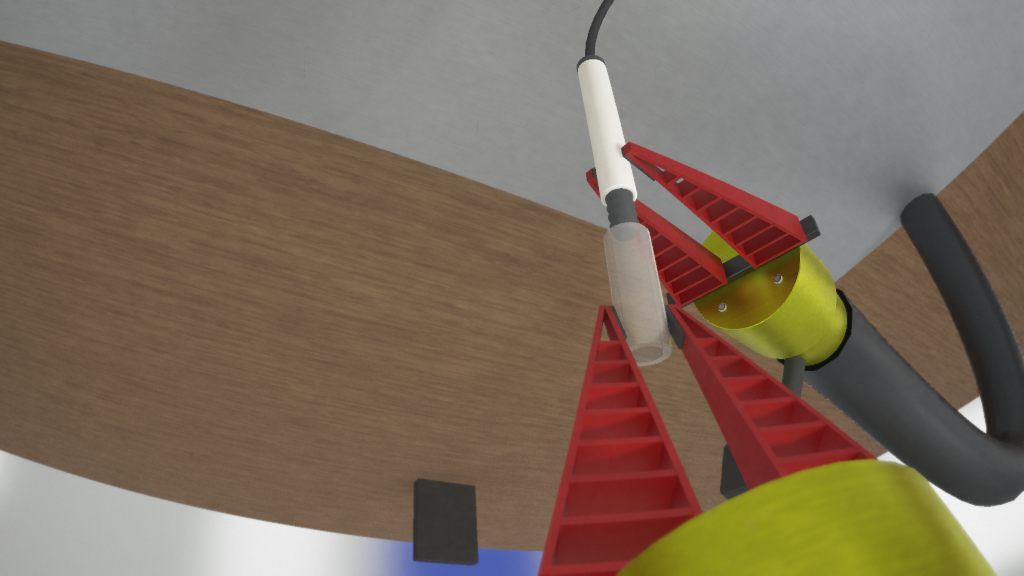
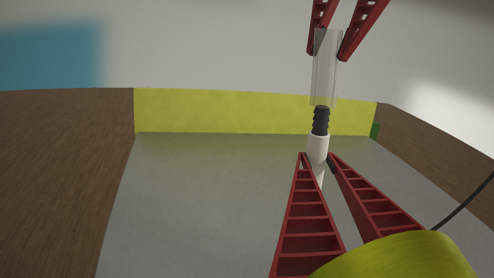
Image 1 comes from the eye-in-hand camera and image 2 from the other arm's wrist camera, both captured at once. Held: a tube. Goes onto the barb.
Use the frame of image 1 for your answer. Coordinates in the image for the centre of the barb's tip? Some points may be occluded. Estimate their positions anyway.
[626, 234]
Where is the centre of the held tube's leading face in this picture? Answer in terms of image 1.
[626, 236]
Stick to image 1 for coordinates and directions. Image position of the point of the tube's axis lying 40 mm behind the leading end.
[643, 335]
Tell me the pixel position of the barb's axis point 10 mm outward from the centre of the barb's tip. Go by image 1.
[630, 256]
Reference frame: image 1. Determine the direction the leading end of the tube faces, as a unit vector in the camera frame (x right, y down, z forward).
[-0.02, -0.83, 0.55]
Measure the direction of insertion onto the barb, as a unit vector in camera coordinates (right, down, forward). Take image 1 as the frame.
[-0.02, -0.83, 0.55]
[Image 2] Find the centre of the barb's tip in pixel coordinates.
[322, 106]
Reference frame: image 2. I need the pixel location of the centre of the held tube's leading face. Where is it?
[322, 104]
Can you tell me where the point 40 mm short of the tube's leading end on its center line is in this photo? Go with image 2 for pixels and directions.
[328, 40]
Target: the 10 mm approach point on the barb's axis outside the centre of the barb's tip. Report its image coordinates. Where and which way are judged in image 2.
[324, 91]
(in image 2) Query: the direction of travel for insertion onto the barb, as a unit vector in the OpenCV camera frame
[-0.01, 0.91, 0.41]
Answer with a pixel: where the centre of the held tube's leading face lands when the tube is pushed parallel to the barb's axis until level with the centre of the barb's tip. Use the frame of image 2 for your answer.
[322, 106]
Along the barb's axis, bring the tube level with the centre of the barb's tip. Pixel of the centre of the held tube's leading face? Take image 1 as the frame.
[625, 234]
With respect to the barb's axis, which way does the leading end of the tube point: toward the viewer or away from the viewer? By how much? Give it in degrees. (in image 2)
0°
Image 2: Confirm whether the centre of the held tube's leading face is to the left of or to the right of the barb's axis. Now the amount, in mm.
0 mm
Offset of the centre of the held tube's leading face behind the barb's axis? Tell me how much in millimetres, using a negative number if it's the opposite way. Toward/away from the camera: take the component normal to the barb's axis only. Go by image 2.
0
